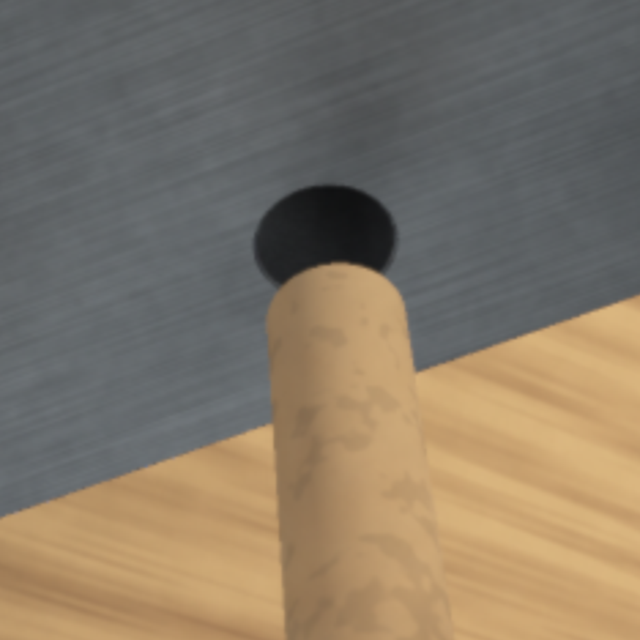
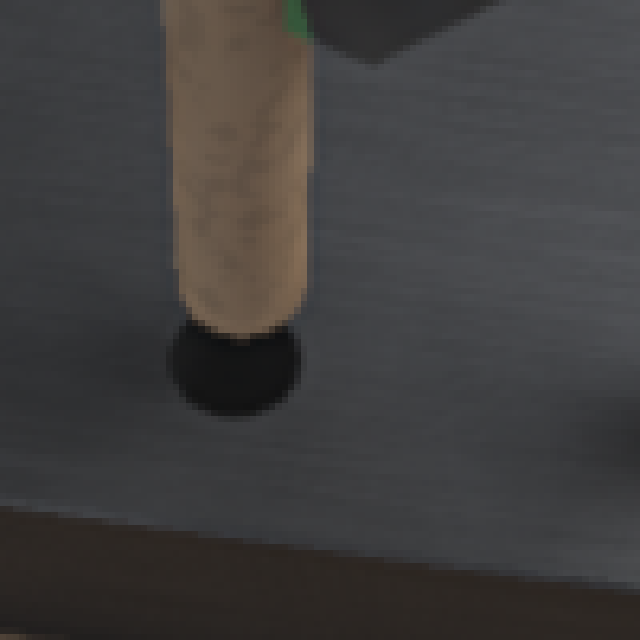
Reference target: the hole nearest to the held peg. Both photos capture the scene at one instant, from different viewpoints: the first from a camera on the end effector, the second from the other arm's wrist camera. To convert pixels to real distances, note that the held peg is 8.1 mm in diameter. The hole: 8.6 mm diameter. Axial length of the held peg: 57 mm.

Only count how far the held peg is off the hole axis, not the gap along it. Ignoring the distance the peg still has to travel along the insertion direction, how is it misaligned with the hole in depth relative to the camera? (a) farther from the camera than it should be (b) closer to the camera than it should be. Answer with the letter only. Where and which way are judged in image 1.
b
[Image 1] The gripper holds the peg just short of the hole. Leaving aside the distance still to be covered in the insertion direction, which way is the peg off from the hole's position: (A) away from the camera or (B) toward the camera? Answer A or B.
B
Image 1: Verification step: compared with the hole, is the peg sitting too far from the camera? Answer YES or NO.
NO
